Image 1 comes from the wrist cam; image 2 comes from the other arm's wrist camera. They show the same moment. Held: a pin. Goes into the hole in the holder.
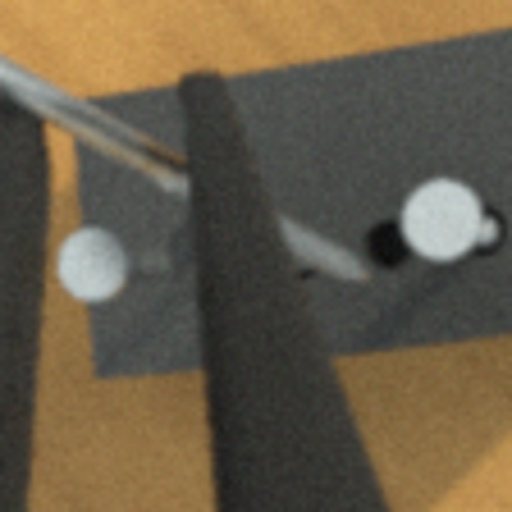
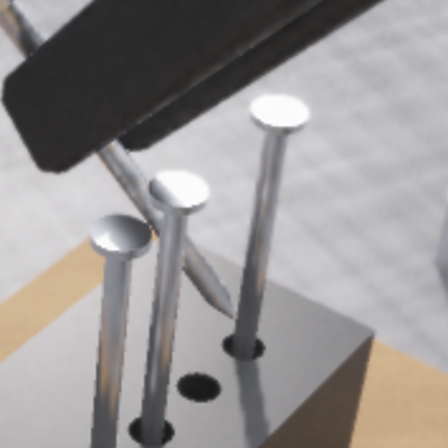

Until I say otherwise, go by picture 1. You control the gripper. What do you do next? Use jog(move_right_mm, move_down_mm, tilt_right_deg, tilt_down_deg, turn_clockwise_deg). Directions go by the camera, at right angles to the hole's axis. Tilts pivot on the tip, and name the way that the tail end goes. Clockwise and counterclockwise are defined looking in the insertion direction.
jog(-0.1, -3.1, 27, 20, 0)
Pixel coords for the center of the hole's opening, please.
x=388, y=244
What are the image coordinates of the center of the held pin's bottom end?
x=369, y=278
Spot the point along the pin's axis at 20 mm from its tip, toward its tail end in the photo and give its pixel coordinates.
x=211, y=193
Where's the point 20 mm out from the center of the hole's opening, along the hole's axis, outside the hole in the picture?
x=347, y=240
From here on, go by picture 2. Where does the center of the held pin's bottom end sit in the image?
x=234, y=318
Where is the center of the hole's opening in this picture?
x=198, y=387
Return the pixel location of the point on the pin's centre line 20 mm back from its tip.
x=138, y=188
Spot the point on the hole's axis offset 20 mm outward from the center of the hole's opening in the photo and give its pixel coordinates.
x=219, y=233
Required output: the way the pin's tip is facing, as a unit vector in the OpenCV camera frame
[0.47, 0.55, 0.69]
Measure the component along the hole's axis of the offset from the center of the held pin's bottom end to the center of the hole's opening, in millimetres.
11.1
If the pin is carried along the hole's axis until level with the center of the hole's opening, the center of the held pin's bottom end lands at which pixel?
x=222, y=400
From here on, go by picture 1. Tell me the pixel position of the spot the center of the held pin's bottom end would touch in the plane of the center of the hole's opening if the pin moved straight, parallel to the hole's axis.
x=390, y=277
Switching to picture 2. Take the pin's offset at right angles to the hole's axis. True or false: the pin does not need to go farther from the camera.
False
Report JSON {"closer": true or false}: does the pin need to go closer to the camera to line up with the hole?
{"closer": false}
